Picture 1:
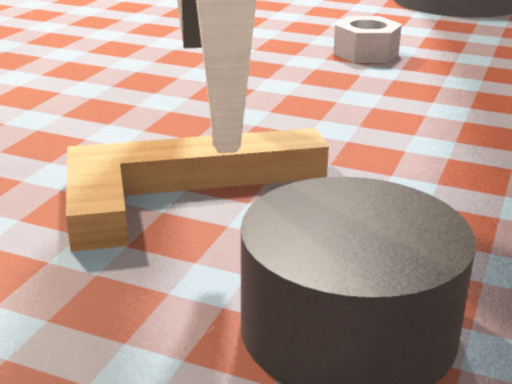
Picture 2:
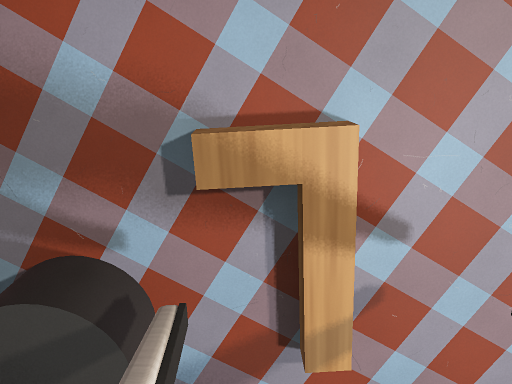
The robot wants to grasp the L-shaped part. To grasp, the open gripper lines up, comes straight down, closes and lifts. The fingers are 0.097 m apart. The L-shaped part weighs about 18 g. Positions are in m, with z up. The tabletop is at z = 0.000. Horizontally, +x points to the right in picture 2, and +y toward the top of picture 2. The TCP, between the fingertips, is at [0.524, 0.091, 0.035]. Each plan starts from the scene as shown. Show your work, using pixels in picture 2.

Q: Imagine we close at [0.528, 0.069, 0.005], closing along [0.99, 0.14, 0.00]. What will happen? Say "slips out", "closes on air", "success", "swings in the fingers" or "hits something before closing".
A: Open fingertips: [215, 327] and [458, 294]
Their height above the table: 0.005 m
Way in: clear.
The fingers overlap it by 0.009 m from their tips.
Width at the pads: 0.017 m
Once gripped, the pads press on it head-on.
Weight: about 18 g
Center of mass: [306, 229], 0.038 m horizontally from the middle of where it's gripped
The pads can hold that.
Answer: success

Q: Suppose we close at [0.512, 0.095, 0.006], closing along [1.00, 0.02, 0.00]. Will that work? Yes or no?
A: Open fingertips: [165, 257] and [427, 249]
Their height above the table: 0.006 m
Way in: clear.
The fingers overlap it by 0.007 m from their tips.
Width at the pads: 0.017 m
Once gripped, the pads press on it head-on.
Weight: about 18 g
Center of mass: [306, 229], 0.012 m horizontally from the middle of where it's gripped
The pads can hold that.
Answer: Yes

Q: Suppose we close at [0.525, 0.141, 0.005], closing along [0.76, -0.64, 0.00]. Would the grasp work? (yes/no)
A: Open fingertips: [228, 27] and [436, 215]
Their height above the table: 0.005 m
Way in: clear.
The fingers overlap it by 0.008 m from their tips.
They meet a corner or a slope.
That's too steep for friction to hold.
Answer: no

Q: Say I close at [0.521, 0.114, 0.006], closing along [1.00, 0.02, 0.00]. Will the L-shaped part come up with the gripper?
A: Open fingertips: [187, 209] and [460, 202]
Their height above the table: 0.006 m
Way in: clear.
The fingers overlap it by 0.007 m from their tips.
Width at the pads: 0.017 m
Once gripped, the pads press on it head-on.
Weight: about 18 g
Center of mass: [306, 229], 0.011 m horizontally from the middle of where it's gripped
The pads can hold that.
Answer: Yes

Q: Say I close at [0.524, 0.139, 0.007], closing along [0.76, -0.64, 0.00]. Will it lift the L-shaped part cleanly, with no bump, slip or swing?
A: Open fingertips: [224, 31] and [435, 220]
Their height above the table: 0.007 m
Way in: clear.
The fingers overlap it by 0.006 m from their tips.
They meet a corner or a slope.
That's too steep for friction to hold.
Answer: No

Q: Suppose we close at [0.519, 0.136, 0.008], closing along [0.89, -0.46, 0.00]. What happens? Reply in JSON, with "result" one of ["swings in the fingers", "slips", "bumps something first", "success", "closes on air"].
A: Open fingertips: [190, 74] and [441, 207]
Their height above the table: 0.008 m
Way in: clear.
The fingers overlap it by 0.005 m from their tips.
They meet a corner or a slope.
That's too steep for friction to hold.
Answer: {"result": "slips"}

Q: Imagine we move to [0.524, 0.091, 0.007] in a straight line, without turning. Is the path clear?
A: Path of the gripper's tip: [351, 308] to [330, 262]
Height above the table: 0.035 m to 0.007 m
Nothing is in the way.
Answer: Yes.

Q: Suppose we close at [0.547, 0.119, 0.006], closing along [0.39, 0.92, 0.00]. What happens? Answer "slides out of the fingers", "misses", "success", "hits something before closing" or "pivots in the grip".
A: Open fingertips: [336, 302] and [474, 57]
Their height above the table: 0.006 m
Way in: a finger hits the L-shaped part at [347, 319].
Answer: hits something before closing
